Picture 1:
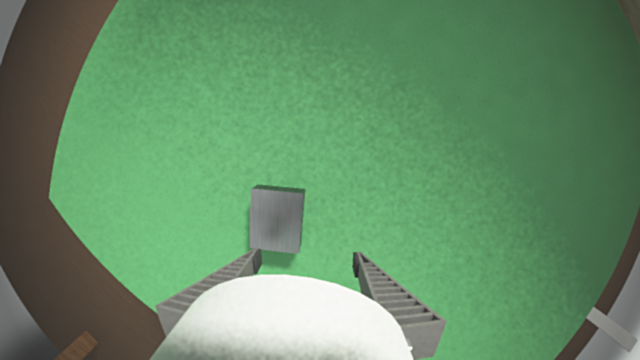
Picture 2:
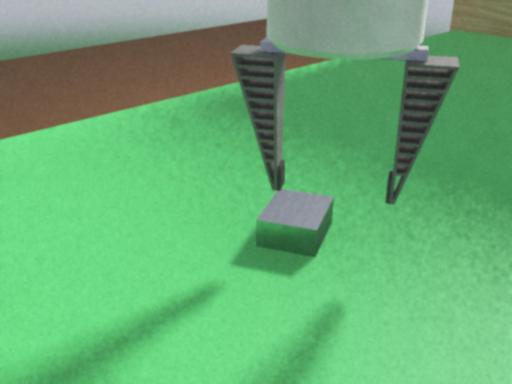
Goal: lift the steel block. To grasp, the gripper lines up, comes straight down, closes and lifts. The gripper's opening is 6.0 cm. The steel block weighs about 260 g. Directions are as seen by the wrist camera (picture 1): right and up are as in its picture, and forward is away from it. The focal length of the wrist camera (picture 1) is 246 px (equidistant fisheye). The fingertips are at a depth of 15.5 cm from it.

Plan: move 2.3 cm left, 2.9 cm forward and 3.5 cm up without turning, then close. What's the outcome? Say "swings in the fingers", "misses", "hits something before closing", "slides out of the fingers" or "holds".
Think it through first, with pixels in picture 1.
Open fingertips: [240, 200] and [317, 202]
Their height above the table: 0.8 cm
Way in: clear.
The fingers overlap it by 1.1 cm from their tips.
Width at the pads: 3.8 cm
Once gripped, the pads press on it head-on.
Weight: about 260 g
Center of mass: [277, 218], 1.3 cm horizontally from the middle of where it's gripped
The pads can hold that.
Answer: holds

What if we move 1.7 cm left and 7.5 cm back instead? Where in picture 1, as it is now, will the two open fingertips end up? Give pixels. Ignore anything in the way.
[183, 304] and [331, 321]
